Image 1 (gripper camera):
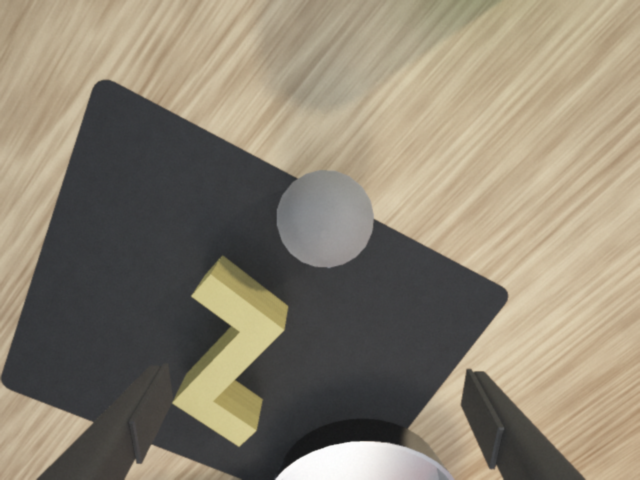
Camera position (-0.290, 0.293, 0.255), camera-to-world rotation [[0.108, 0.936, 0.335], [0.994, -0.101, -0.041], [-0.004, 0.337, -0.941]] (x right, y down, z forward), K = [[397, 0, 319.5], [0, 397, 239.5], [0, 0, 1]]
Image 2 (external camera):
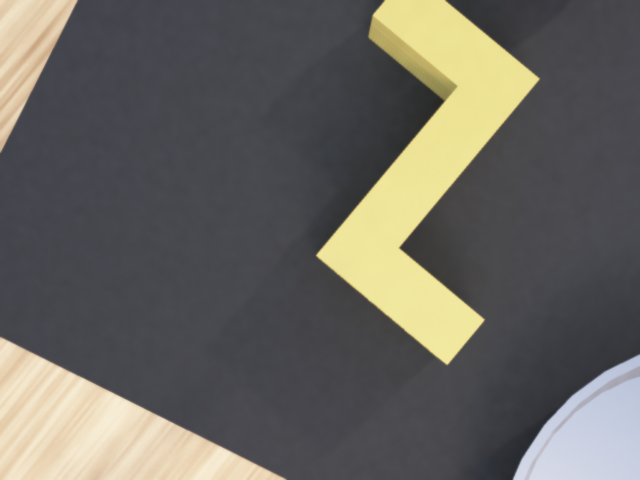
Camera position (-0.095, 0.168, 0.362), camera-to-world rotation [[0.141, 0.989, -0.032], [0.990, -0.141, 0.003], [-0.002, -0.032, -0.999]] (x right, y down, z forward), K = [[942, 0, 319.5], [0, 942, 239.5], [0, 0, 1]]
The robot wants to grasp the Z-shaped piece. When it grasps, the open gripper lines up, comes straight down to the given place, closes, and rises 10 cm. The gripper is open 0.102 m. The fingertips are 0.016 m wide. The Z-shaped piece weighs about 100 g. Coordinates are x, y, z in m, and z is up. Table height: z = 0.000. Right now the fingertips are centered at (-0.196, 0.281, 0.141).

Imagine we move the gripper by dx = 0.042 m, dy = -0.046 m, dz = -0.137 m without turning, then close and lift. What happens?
It's held firmly, and lifts cleanly.

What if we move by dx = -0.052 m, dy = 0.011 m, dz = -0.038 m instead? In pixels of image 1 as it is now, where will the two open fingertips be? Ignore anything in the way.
(203, 207) and (461, 211)

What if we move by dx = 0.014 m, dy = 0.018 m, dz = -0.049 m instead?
(253, 333) and (467, 336)

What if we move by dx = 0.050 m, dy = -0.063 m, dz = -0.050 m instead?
(109, 406) and (307, 409)

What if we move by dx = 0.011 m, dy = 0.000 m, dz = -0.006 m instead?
(183, 394) and (457, 398)
